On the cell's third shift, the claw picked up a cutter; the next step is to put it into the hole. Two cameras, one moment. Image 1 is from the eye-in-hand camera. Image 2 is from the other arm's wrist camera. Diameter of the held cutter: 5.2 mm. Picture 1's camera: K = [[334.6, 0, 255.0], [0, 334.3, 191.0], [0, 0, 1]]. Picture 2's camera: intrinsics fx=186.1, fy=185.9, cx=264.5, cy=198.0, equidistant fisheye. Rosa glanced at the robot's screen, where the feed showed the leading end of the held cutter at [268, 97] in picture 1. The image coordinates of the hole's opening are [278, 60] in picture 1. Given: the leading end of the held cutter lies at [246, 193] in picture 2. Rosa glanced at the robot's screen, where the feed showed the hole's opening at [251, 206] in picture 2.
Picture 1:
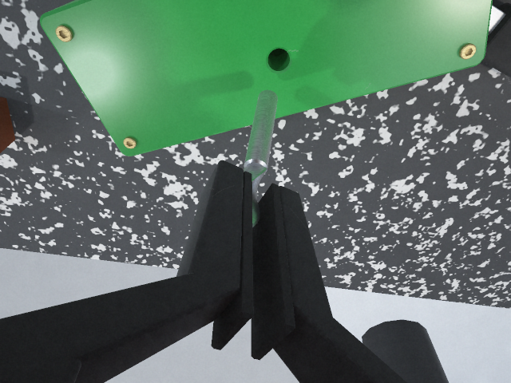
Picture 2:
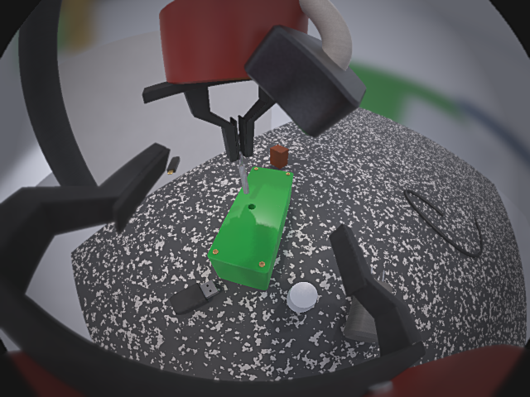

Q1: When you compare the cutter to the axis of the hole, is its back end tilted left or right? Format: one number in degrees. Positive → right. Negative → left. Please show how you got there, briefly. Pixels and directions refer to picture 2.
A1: Leading end at [246, 193]
30 mm back along its center line: [240, 159]
If it were straight, that would be at [244, 163]
The difference has a component of 4.2 px left
At about 1.34 px/mm, that's 4.2 / 1.34 = 3.1 mm
Its back end leans asin(3.1 / 30) = 6° that way, so its leading end points right
So: -6
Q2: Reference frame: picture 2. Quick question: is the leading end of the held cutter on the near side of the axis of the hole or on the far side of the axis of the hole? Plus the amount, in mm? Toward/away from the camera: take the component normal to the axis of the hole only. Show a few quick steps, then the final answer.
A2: Picture 2: leading end at [246, 193], hole at [251, 206]
Picture 1: leading end at [268, 97], hole at [278, 60]
Let g be the gap along the axis, d the offset away from picture 2's camera, and s the offset to the right in picture 2
s ≈ -3.2 mm
In picture 2 it looks 11.3 mm out along the axis: 0.68 g + 0.73 d + 0.01 s = 11.3
In picture 1 it looks -4.4 mm across the axis (right is positive): -0.91 d - 0.42 s = -4.4
Solving: g = 9.9 mm, d = 6.3 mm
So: far side, 6.3 mm
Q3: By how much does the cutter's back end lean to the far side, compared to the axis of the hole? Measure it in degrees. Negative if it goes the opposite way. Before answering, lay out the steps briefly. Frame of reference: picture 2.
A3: Leading end at [246, 193]
30 mm back along its center line: [240, 159]
If it were straight, that would be at [244, 163]
The difference has a component of 5.4 px to the far side
At about 0.72 px/mm, that's 5.4 / 0.72 = 7.5 mm
Its back end leans asin(7.5 / 30) = 14° that way, so its leading end points to the near side
So: 14
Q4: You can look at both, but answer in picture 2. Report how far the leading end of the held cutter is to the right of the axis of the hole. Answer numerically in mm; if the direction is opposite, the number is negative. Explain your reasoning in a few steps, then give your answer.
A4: Leading end at [246, 193], hole at [251, 206]
Gap along the axis ≈ 9.9 mm
Pushed straight in, it lands at [247, 201]
Its miss has a component of 3.7 px left
Scale that way ≈ 1.16 px/mm
Offset = 3.7 / 1.16 = 3.2 mm
So: -3.2
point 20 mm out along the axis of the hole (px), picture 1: [283, 88]
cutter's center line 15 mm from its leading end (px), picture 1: [261, 135]
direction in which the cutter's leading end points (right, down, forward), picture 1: [0.13, -0.79, 0.60]
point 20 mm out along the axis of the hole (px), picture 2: [250, 188]
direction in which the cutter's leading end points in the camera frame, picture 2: [0.13, 0.85, 0.51]
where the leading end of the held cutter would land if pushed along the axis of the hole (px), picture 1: [267, 83]
